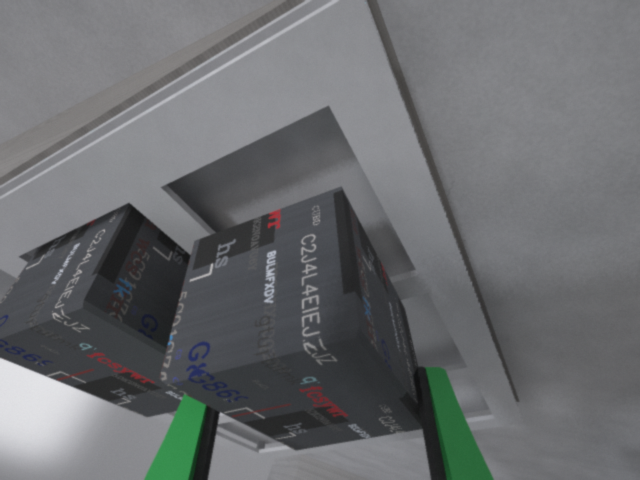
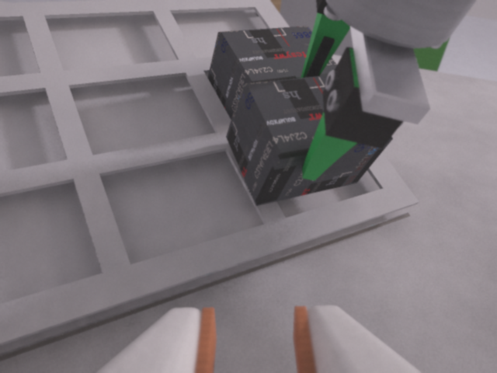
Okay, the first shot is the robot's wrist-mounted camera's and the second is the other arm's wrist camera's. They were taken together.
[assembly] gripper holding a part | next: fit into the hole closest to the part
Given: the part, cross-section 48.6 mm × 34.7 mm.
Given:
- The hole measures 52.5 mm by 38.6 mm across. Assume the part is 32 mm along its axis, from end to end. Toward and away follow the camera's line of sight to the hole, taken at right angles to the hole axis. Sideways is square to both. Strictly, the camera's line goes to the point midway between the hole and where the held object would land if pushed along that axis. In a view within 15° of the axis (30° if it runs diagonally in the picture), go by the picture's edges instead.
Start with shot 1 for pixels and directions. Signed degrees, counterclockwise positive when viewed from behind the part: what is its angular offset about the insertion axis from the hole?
-3
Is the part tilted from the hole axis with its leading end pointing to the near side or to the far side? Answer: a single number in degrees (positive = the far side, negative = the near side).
0
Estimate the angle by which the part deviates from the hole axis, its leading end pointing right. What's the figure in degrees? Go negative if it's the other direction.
-3
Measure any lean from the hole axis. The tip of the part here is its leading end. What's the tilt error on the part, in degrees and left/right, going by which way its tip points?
3° left
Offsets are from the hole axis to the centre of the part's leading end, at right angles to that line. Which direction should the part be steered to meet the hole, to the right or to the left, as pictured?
It should be steered to the left.
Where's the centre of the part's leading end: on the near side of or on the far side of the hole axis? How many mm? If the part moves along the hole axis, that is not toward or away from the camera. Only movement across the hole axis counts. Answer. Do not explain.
far side, 11.9 mm
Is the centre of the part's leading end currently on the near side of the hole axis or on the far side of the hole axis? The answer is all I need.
far side
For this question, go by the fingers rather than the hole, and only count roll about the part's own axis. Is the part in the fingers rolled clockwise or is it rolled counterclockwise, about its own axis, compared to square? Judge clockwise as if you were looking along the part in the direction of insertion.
counterclockwise
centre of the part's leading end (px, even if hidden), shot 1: [312, 275]
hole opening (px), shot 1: [304, 236]
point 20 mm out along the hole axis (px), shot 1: [301, 309]
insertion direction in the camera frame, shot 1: [0.00, -0.73, 0.69]
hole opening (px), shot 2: [315, 166]
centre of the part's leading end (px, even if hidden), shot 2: [291, 161]
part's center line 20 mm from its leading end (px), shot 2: [307, 131]
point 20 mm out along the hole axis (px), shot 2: [333, 136]
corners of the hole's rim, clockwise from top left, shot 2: [244, 144], [338, 125], [383, 188], [285, 217]
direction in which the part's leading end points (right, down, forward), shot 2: [-0.25, 0.53, 0.81]
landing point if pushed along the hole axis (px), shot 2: [289, 164]
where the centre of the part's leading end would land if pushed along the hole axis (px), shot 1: [313, 268]
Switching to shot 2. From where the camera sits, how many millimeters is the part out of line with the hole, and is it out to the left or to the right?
10.1 mm, to the left
